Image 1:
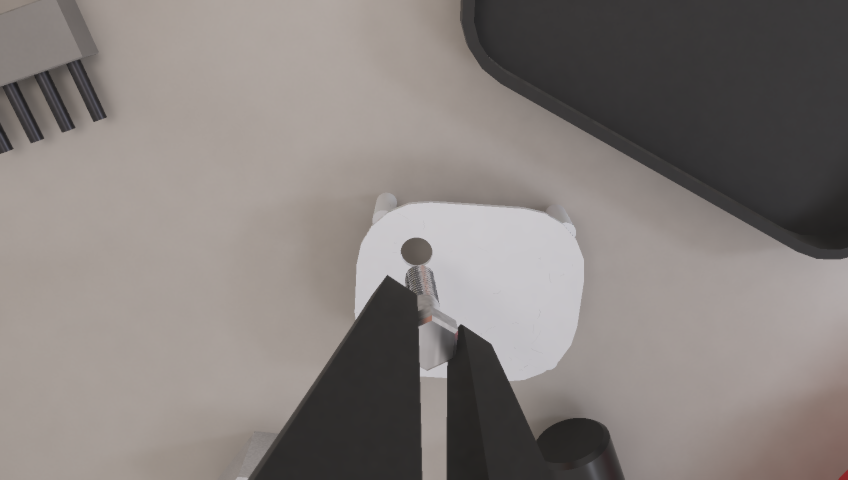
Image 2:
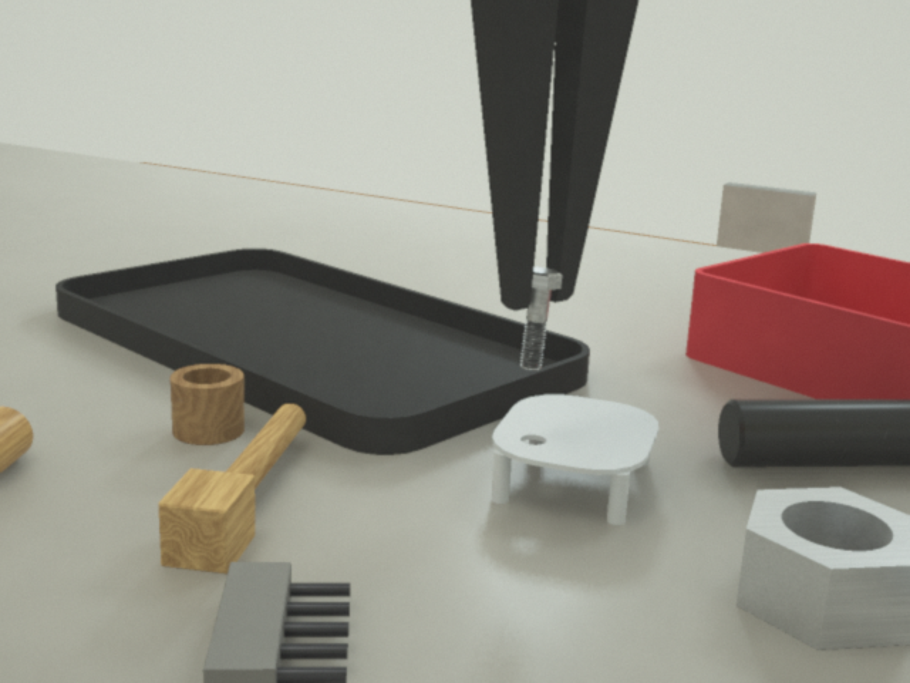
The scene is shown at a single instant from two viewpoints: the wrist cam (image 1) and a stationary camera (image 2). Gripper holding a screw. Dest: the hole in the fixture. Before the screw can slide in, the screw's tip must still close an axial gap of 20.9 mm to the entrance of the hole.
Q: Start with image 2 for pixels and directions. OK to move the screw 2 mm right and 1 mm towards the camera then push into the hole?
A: Not yet. Tilt the screw's back end 4° left and 4° towards the camera, pivoting on its tip. Then make that move, and guide it straight in.
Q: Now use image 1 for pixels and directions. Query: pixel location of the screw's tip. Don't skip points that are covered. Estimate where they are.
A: [419, 277]
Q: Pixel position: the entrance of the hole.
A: [416, 252]
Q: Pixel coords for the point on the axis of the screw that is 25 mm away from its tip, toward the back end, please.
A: [428, 338]
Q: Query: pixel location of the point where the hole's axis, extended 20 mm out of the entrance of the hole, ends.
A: [415, 286]
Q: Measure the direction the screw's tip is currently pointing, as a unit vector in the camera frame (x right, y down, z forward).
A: [-0.08, -0.38, 0.92]
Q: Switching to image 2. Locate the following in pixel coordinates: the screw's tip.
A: [530, 367]
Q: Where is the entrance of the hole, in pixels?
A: [533, 439]
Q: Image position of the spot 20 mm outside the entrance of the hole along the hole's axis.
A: [538, 372]
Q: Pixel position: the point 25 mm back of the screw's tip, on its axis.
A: [542, 278]
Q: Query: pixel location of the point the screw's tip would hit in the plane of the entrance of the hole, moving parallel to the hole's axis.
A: [525, 437]
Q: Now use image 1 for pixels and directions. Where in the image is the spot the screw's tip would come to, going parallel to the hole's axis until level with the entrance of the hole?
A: [420, 242]
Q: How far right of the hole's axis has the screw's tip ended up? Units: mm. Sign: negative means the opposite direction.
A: 1
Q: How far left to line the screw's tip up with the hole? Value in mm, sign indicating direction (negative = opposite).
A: 1
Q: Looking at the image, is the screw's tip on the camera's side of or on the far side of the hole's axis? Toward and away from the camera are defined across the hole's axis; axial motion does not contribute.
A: Camera's side
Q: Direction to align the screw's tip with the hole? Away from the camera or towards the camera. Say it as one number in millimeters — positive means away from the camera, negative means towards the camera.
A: 2
